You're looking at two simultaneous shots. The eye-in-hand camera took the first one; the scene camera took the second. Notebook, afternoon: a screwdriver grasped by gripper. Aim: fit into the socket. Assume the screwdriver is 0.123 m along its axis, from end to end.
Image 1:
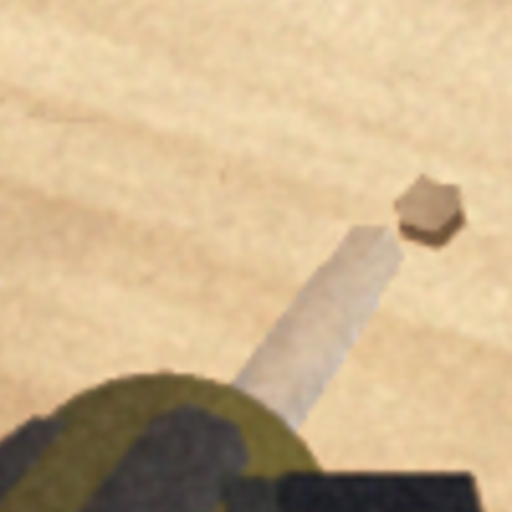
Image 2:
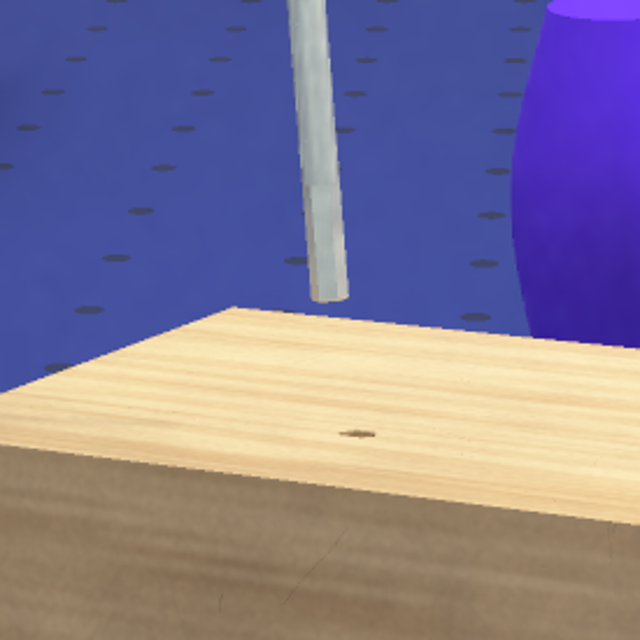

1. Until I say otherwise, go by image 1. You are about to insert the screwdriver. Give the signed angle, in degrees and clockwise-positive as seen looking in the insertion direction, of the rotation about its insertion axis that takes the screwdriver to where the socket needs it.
+16°

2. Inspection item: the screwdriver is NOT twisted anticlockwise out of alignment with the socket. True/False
False

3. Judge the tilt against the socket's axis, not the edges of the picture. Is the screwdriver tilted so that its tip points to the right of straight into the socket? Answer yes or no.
yes

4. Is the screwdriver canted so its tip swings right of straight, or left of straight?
Right

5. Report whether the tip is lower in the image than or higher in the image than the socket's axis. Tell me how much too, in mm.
0 mm

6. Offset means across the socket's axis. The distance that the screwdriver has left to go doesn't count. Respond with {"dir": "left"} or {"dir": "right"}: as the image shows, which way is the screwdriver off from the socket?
{"dir": "left"}

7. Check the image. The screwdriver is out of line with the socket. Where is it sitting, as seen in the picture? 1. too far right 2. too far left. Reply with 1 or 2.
2

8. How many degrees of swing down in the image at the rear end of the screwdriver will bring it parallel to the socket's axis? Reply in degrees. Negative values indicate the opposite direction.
2

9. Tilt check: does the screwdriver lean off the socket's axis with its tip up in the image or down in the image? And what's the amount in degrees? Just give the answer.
down, 2 deg

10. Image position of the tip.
[370, 254]

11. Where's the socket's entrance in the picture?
[429, 213]

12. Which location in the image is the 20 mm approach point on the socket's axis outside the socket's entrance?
[441, 306]

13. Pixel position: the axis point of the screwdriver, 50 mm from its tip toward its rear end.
[206, 489]

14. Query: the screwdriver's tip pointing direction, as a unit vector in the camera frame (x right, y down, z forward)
[0.20, -0.29, 0.94]

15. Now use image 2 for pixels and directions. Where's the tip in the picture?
[330, 300]

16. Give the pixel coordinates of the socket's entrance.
[357, 433]

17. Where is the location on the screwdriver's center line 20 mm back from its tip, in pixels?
[311, 65]

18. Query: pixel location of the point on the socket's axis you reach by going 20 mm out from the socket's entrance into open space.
[370, 202]

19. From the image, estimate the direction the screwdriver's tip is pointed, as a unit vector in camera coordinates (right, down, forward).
[0.10, 0.98, 0.19]

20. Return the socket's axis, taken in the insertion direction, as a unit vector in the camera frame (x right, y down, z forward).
[-0.02, 0.97, 0.26]

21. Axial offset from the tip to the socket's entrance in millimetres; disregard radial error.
11 mm

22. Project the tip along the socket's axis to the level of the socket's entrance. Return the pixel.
[323, 430]

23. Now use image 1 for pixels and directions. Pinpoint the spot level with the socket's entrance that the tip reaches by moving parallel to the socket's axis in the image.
[366, 204]

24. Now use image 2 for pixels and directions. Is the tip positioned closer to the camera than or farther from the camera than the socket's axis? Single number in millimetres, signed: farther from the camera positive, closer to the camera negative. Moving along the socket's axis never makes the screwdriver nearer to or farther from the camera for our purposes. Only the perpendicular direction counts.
1

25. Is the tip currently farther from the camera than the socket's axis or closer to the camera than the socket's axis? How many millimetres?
farther, 1 mm
